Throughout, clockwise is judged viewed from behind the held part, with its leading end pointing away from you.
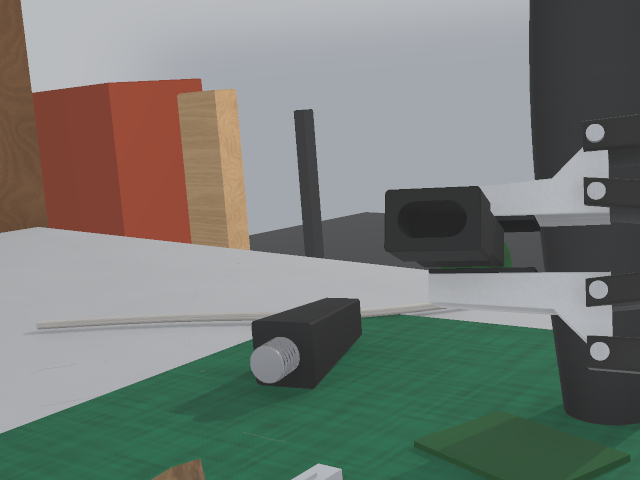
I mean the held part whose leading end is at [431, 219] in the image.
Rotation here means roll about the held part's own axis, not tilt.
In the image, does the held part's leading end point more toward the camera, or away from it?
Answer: toward
